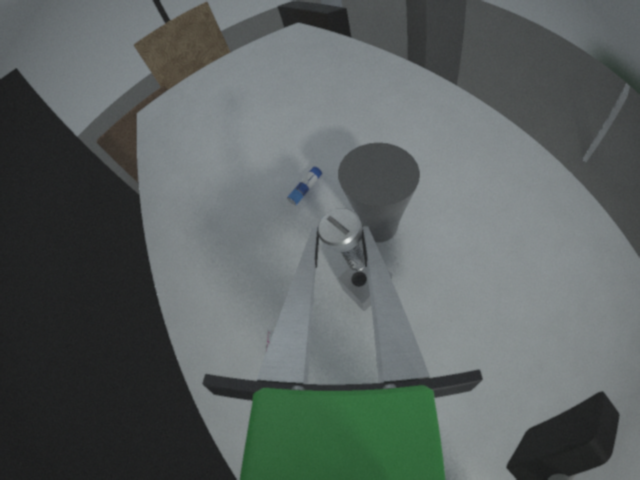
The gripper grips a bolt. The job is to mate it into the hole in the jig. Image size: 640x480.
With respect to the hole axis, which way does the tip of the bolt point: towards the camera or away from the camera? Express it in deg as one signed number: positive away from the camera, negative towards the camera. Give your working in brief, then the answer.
If it were straight, the bolt would be seen about 21° from end-on
It's seen about 26° from end-on
Its back end leans 26 - 21 = 5° away from the camera, so its tip points towards the camera
So: -5
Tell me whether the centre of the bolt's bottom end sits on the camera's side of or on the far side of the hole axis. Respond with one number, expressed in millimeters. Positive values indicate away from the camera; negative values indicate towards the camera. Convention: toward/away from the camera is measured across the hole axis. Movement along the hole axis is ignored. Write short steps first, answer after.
Tip at (357, 263), hole at (359, 279)
Gap along the axis ≈ 39.9 mm
Pushed straight in, it lands at (359, 276)
Its miss has a component of 2.4 px away from the camera
Scale that way ≈ 0.92 px/mm
Offset = 2.4 / 0.92 = 2.6 mm
So: 2.6
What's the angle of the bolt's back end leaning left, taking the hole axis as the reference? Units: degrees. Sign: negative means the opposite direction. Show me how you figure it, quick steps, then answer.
Tip at (357, 263)
50 mm back along its center line: (343, 236)
If it were straight, that would be at (353, 239)
The difference has a component of 8.9 px left
At about 1.38 px/mm, that's 8.9 / 1.38 = 6.4 mm
Its back end leans asin(6.4 / 50) = 7° that way, so its tip points right
So: 7
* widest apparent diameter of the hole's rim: 16 px
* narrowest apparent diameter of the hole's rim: 15 px
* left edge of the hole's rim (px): (351, 280)
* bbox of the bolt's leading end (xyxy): [349, 255, 365, 270]
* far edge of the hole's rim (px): (357, 271)
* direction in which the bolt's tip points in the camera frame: [0.33, 0.49, 0.81]
